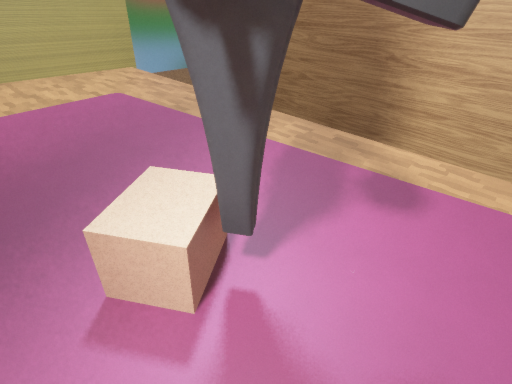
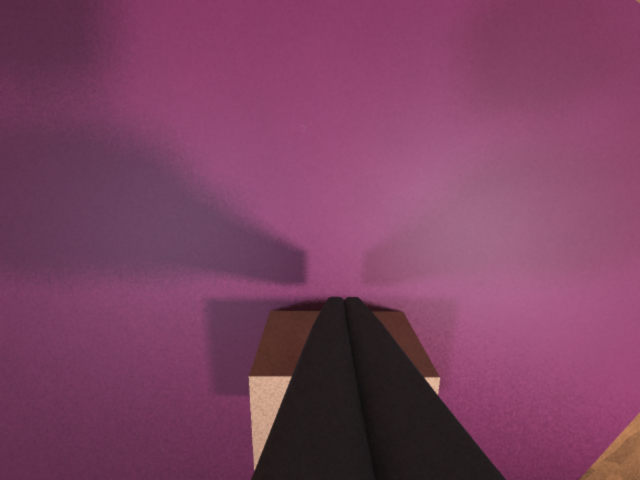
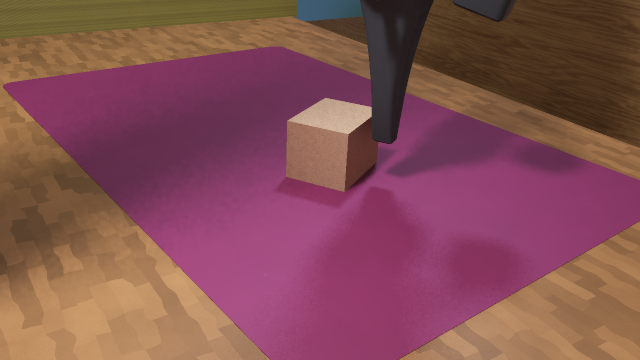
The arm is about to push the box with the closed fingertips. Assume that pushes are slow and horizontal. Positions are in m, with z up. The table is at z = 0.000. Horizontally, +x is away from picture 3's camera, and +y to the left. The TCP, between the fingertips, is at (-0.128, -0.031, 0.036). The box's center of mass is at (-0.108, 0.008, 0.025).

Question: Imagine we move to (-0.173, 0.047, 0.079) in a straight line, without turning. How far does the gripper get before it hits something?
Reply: About 0.018 m
